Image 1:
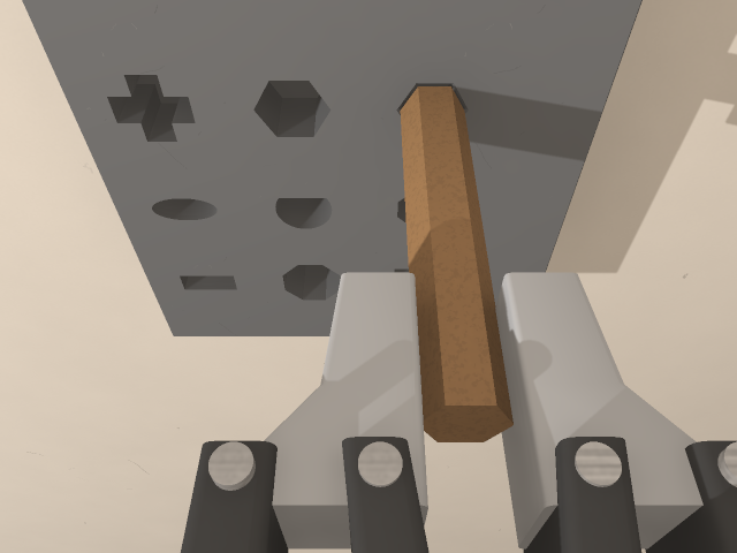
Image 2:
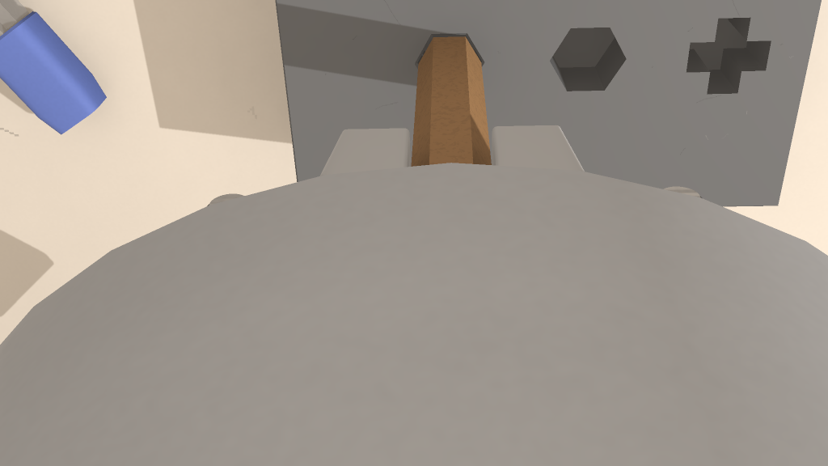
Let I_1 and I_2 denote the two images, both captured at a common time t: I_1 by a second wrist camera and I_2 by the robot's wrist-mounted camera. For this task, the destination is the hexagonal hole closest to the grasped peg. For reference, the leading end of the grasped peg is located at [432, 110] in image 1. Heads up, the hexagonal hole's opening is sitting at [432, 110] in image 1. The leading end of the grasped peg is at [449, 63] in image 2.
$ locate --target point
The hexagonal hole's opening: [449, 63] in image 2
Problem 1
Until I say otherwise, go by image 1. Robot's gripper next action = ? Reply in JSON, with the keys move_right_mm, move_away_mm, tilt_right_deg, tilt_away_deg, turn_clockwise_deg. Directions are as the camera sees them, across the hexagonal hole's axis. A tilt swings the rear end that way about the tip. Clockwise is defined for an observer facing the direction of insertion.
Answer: {"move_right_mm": 0.0, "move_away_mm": 0.0, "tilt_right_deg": 0, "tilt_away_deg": 0, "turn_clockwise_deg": 0}
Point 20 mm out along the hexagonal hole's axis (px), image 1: [440, 182]
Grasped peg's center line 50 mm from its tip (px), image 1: [455, 330]
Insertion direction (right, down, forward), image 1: [0.00, -0.78, 0.62]
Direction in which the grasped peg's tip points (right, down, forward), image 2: [0.03, -0.52, 0.85]
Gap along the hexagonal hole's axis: 0 mm
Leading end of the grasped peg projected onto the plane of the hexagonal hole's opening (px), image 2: [449, 63]
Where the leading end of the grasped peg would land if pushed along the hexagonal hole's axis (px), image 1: [432, 110]
